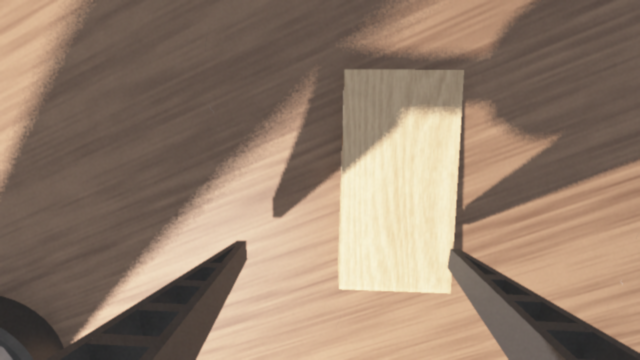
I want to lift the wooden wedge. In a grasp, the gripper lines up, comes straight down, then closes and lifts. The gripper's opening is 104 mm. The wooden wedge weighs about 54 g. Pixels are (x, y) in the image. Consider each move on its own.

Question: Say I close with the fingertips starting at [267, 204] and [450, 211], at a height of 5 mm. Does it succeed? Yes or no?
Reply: Yes

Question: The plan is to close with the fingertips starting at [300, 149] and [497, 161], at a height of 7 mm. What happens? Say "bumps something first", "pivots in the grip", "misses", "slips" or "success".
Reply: success

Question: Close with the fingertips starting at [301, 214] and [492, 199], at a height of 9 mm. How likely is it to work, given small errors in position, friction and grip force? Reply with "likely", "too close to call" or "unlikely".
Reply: likely
